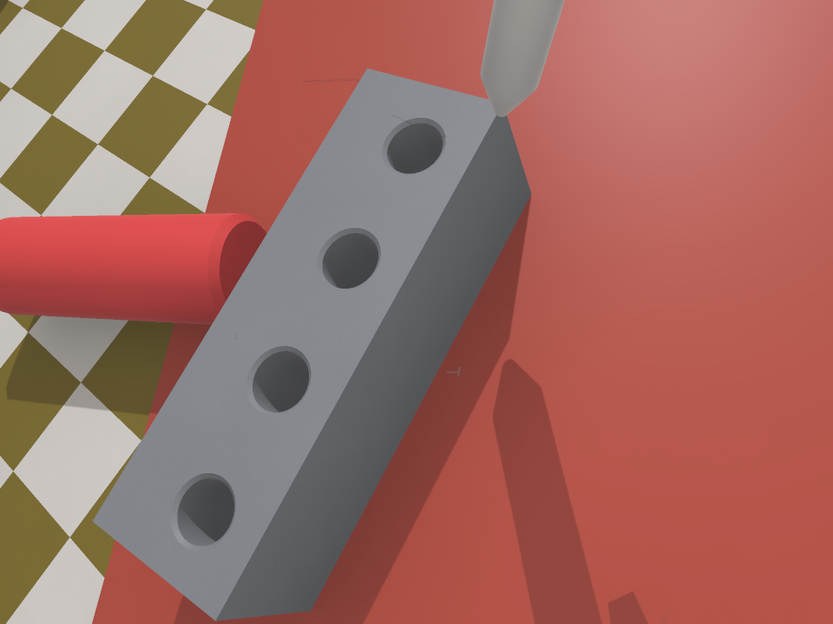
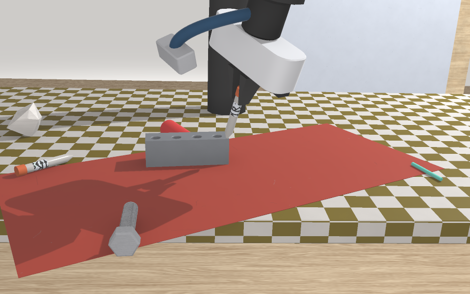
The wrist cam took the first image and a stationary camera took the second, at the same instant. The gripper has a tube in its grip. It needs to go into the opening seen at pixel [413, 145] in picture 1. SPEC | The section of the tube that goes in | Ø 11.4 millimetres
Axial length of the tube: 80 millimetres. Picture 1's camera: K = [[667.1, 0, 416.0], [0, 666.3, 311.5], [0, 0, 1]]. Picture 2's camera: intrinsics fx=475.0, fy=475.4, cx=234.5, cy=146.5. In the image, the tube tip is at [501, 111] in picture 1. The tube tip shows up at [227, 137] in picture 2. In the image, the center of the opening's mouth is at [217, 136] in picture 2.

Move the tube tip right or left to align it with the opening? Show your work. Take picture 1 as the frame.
Bottom at [501, 111], opening at [413, 145]
Gap along the axis ≈ 2.4 mm
Pushed straight in, it lands at [503, 118]
Its miss has a component of 93.6 px right
Scale that way ≈ 4.79 px/mm
Offset = 93.6 / 4.79 = 19.5 mm
=> Left
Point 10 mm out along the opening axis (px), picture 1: [397, 117]
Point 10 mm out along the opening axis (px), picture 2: [217, 129]
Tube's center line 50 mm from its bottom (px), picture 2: [236, 107]
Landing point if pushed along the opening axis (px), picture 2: [227, 139]
